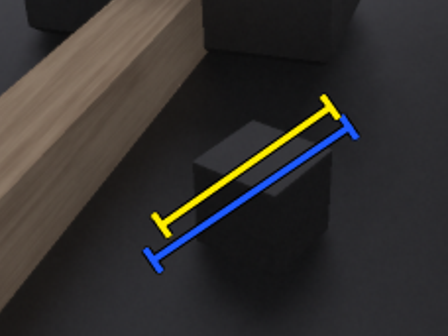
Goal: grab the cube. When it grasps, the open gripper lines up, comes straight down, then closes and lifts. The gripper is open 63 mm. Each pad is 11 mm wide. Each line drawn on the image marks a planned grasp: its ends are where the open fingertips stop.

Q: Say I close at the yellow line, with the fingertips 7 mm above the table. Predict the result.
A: It slips out as the fingers close.
